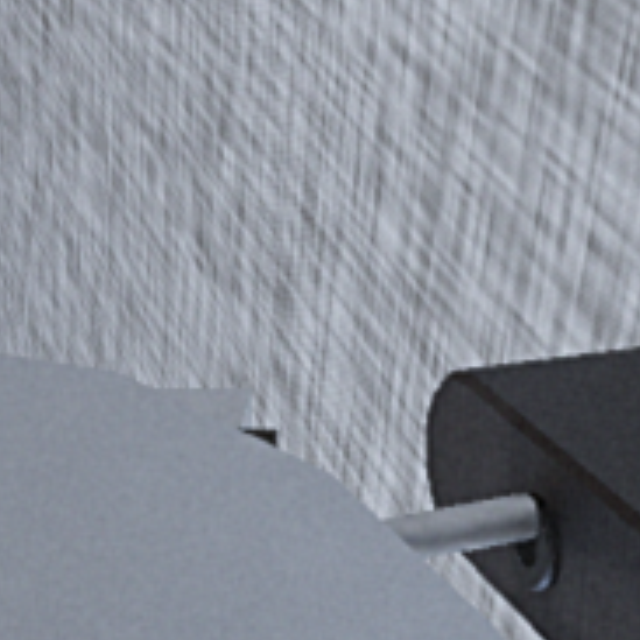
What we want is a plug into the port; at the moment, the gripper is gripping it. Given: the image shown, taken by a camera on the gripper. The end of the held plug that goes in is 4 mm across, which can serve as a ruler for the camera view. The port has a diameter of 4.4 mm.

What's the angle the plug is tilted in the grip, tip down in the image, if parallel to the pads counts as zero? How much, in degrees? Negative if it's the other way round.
-2
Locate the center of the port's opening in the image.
(526,543)
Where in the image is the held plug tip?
(533,514)
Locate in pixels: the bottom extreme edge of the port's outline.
(530,567)
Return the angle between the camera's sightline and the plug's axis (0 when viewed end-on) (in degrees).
64 deg
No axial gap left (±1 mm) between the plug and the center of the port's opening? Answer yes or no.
yes
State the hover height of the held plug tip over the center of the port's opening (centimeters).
0.0 cm
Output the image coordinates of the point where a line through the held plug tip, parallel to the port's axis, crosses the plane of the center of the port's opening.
(535,514)
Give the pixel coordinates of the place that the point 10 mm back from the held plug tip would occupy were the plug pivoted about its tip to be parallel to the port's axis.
(430,531)
